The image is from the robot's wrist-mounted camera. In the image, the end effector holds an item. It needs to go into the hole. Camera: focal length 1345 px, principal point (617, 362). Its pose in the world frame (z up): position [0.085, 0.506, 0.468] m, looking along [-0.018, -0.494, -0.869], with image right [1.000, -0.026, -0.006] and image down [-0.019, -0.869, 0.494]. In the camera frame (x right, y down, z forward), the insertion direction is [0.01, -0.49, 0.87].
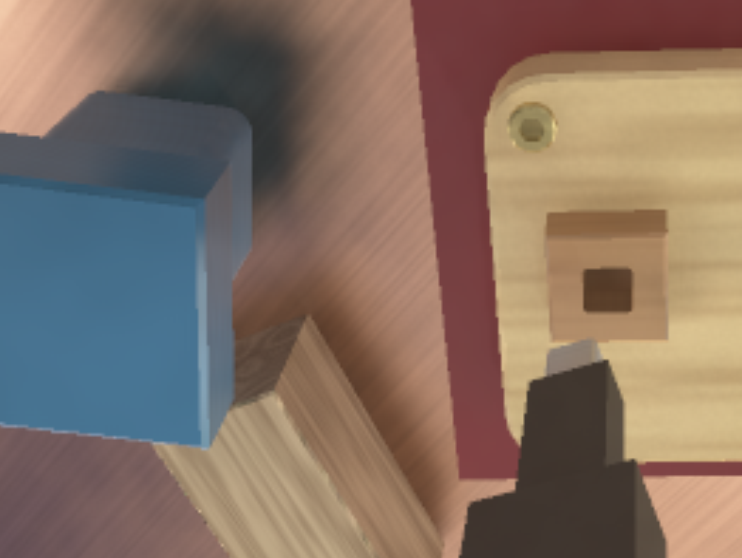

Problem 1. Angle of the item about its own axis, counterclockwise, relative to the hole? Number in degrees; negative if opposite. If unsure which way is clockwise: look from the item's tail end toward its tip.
17
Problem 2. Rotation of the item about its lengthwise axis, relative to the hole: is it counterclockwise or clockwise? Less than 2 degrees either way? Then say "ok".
Counterclockwise
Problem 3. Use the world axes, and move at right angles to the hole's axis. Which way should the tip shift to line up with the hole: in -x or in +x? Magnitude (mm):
3 mm +x
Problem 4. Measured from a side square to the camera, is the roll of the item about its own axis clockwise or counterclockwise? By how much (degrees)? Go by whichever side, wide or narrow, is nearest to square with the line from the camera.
22 degrees counterclockwise
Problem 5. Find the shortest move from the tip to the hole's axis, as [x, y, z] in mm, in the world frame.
[2.9, 2.0, 0.0]
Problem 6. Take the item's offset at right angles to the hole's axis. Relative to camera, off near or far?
Far
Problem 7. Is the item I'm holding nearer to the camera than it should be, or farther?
It's farther than it should be.
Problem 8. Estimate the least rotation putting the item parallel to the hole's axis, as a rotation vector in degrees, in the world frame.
[0, 0, 0]
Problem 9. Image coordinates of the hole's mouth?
(607, 290)
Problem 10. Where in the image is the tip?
(578, 363)
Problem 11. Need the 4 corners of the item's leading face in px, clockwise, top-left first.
(545, 349), (594, 335), (610, 378), (562, 391)
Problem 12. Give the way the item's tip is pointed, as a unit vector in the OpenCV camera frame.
[0.01, -0.49, 0.87]
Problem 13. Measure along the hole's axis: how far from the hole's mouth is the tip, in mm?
13 mm
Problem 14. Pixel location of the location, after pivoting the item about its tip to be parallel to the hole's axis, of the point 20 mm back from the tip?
(571, 473)
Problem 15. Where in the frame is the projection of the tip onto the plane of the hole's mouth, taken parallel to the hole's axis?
(582, 307)
